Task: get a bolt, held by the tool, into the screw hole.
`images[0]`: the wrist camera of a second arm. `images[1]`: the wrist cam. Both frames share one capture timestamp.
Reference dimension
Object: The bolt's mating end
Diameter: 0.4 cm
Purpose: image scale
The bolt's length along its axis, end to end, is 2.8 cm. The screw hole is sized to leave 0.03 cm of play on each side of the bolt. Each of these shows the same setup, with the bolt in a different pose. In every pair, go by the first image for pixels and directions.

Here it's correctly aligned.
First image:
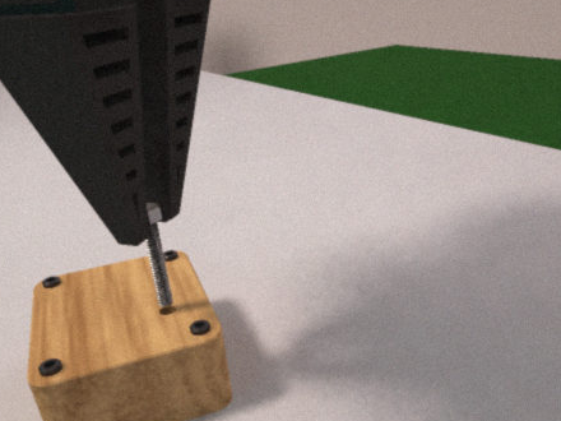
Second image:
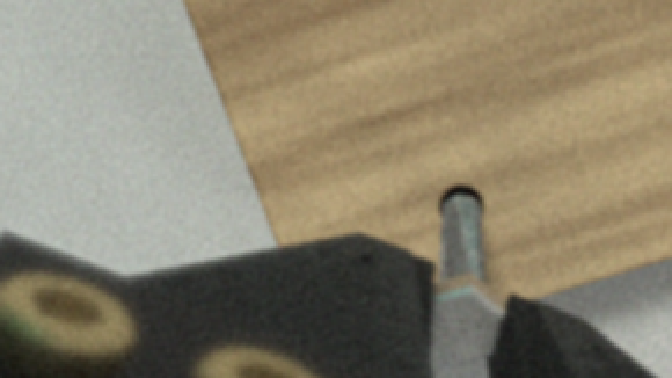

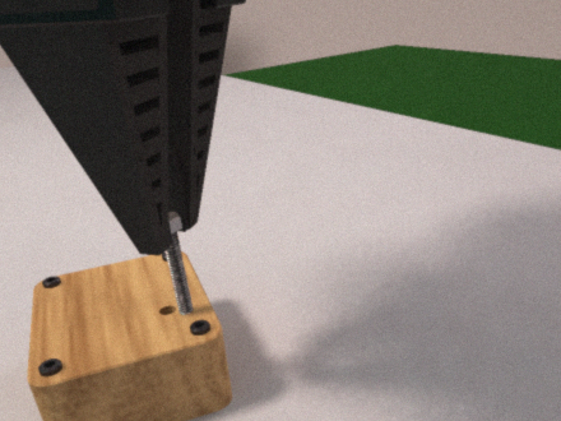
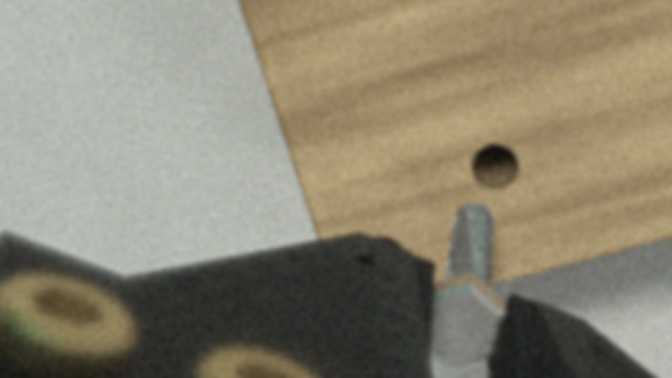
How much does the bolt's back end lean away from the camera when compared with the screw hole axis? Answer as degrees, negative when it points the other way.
-1
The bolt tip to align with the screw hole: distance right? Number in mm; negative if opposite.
-5
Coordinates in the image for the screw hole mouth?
x=167, y=310
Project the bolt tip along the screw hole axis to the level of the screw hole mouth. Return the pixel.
x=186, y=312
